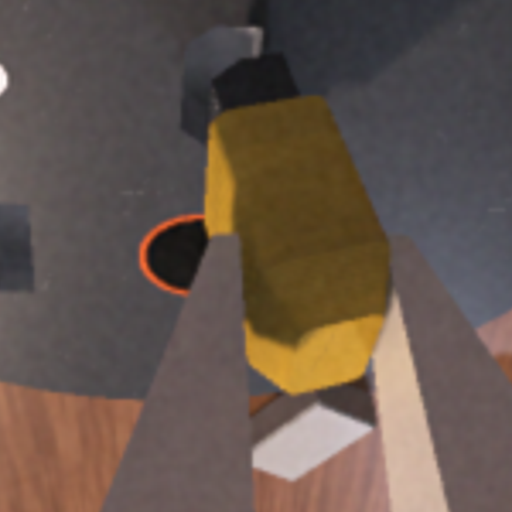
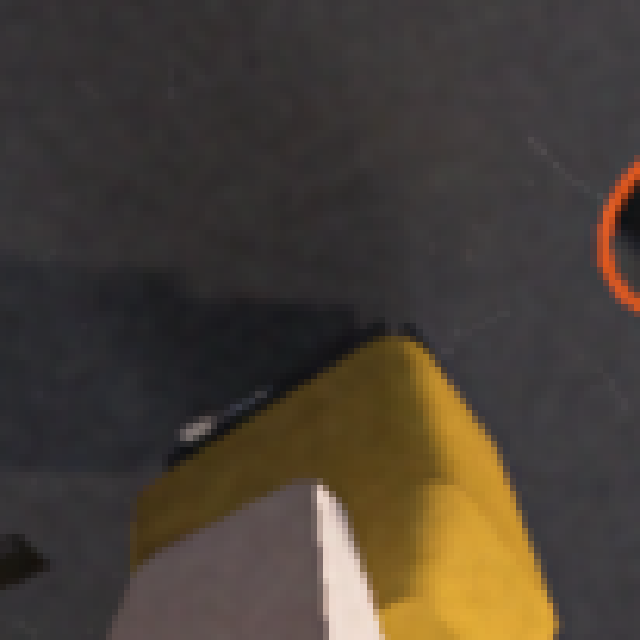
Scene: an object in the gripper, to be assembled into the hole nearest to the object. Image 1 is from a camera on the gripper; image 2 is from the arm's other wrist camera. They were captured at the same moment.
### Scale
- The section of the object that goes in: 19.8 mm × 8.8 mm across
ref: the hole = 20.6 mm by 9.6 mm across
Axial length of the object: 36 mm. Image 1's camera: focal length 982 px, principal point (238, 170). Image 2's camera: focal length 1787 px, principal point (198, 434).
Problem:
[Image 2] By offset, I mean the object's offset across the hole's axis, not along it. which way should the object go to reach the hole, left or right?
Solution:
right
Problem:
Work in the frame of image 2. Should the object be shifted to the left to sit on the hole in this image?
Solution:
No
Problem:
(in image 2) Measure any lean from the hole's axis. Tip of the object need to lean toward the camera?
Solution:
Yes
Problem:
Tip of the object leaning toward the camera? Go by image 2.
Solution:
No
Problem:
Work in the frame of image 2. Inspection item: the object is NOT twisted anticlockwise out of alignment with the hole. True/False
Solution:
False
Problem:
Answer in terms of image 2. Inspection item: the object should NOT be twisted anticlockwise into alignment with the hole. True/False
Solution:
True
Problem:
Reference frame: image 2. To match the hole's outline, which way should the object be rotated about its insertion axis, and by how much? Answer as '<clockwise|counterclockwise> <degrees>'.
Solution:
clockwise 3
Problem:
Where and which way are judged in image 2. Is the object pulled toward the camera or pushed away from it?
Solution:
pulled
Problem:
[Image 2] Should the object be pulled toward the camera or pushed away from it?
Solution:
pushed
